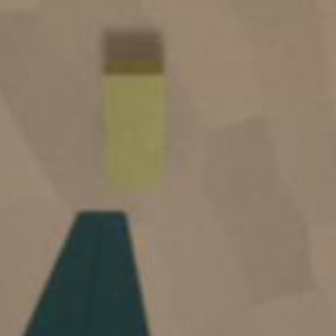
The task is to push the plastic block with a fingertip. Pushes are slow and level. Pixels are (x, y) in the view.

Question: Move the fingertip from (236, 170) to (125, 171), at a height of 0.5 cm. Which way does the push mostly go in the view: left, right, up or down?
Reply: left

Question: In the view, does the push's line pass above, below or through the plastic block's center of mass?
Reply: Below it

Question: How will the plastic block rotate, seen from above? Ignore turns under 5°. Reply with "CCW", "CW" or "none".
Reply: CW
